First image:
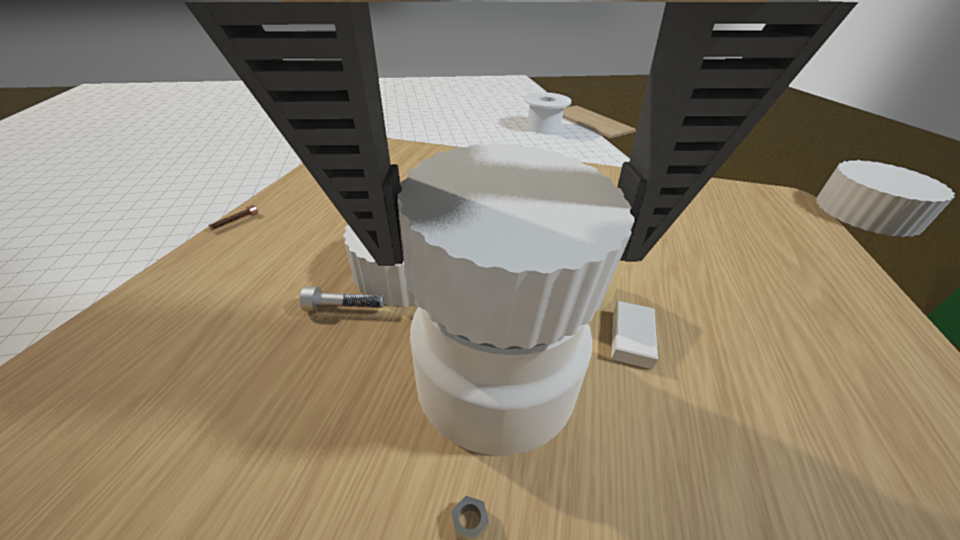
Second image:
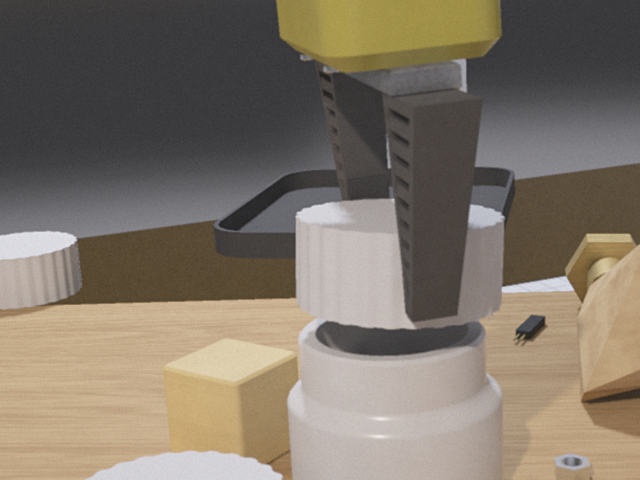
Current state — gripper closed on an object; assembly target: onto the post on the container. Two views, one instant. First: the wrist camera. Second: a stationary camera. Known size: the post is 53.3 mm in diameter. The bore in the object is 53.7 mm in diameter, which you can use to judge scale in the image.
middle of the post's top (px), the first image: [504, 284]
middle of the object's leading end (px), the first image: [504, 267]
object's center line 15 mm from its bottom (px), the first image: [510, 225]
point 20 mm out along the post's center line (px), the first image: [510, 230]
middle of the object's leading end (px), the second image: [398, 301]
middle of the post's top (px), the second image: [391, 329]
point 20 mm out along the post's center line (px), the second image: [388, 262]
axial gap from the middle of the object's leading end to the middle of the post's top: 9 mm
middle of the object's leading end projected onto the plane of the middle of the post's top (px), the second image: [399, 329]
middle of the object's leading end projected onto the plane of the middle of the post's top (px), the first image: [502, 288]
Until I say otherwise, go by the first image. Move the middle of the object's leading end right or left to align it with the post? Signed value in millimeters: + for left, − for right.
-1
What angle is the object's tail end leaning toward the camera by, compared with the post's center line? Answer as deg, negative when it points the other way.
3
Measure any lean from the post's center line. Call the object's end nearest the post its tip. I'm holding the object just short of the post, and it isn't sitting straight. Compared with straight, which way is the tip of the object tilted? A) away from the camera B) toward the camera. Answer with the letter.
A
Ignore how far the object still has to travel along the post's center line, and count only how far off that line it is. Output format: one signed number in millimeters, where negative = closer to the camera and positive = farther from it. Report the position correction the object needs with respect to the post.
2
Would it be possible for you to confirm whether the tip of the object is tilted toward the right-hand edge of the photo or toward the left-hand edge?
It is tilted toward the left-hand edge.
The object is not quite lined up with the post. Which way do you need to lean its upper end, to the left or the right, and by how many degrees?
To the left, 2°
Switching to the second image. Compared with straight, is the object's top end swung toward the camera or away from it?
The top end is swung away from the camera.
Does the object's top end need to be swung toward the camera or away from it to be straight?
The top end needs to be swung toward the camera.
